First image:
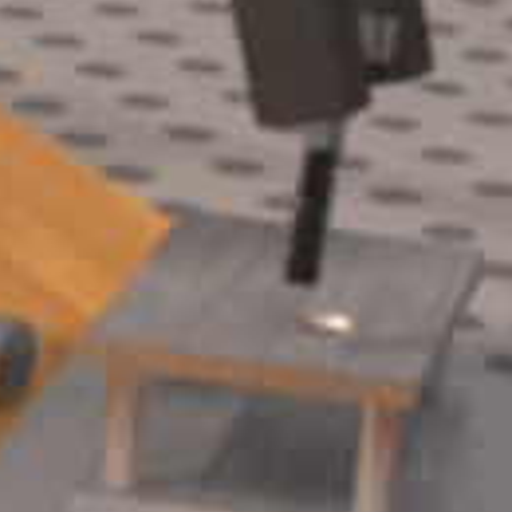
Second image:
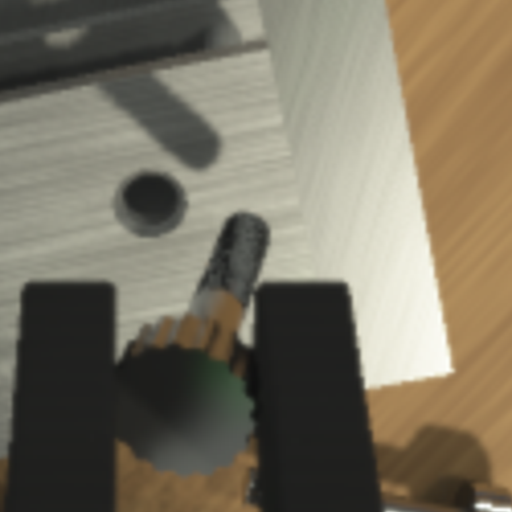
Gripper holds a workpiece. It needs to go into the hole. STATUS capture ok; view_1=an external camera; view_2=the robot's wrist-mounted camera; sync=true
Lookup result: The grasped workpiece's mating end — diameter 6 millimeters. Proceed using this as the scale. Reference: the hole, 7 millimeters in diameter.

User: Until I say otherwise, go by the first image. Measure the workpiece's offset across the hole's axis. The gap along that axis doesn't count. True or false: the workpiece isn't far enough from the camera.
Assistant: True

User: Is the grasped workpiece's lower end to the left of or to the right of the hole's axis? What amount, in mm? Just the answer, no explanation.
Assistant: left, 4 mm

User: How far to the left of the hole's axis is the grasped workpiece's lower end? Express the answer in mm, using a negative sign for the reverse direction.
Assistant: +4

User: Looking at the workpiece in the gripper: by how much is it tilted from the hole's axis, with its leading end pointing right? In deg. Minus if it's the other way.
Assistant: -4

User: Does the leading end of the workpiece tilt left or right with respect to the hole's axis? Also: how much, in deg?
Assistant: left, 4°

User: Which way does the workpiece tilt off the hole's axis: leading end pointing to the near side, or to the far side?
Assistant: near side

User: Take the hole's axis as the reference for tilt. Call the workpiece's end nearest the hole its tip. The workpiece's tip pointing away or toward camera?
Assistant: toward
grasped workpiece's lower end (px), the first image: [299, 286]
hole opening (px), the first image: [323, 325]
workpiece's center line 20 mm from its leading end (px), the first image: [323, 145]
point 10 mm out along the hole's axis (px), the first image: [329, 259]
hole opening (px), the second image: [150, 203]
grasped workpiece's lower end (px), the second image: [246, 233]
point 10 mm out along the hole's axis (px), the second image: [150, 239]
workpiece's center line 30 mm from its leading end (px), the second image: [198, 362]
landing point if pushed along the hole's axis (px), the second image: [242, 201]
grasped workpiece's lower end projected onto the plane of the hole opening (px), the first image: [294, 347]
